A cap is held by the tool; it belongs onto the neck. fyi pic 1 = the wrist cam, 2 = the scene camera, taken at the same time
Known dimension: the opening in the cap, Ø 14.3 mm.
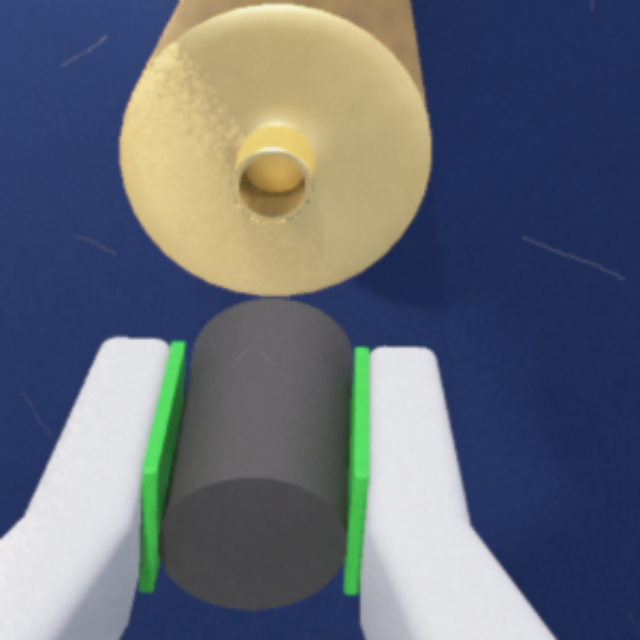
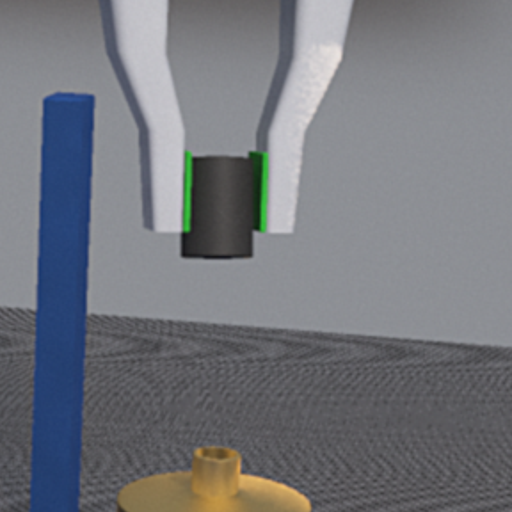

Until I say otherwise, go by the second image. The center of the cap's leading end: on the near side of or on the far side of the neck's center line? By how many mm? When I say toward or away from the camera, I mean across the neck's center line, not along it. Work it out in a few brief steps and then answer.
The second image: leading end at (216, 257), neck at (216, 453)
The first image: leading end at (273, 359), neck at (272, 186)
Let g be the gap along the axis, d the offset away from the second image's camera, and s the offset to the right in the second image
s ≈ -2.9 mm
In the second image it looks 49.1 mm out along the axis: 0.96 g + 0.29 d = 49.1
In the first image it looks 19.1 mm out along the axis: 0.4 g + 0.9 d - 0.15 s = 19.1
Solving: g = 51.8 mm, d = -2.3 mm
=> 2.3 mm to the near side

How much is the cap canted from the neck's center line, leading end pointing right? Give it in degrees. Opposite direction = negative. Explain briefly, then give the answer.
Leading end at (216, 257)
20 mm back along its center line: (217, 178)
If it were straight, that would be at (221, 178)
The difference has a component of 4.4 px left
At about 4.0 px/mm, that's 4.4 / 4.0 = 1.1 mm
Its tail end leans asin(1.1 / 20) = 3° that way, so its leading end points right
=> 3

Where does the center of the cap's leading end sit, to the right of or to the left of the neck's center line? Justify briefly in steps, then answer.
Leading end at (216, 257), neck at (216, 453)
Gap along the axis ≈ 52.0 mm
Pushed straight on, it lands at (205, 455)
Its miss has a component of 11.1 px left
Scale that way ≈ 3.85 px/mm
Offset = 11.1 / 3.85 = 2.9 mm
=> left

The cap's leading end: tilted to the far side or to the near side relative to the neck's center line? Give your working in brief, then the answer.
If it were straight, the cap would be seen about 80° from end-on
It's seen about 93° from end-on
Its tail end leans 93 - 80 = 13° to the far side, so its leading end points to the near side
=> near side
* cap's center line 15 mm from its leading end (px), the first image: (261, 464)
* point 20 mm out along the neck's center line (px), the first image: (262, 244)
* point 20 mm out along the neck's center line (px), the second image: (221, 379)
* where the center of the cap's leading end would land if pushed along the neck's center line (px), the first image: (295, 177)
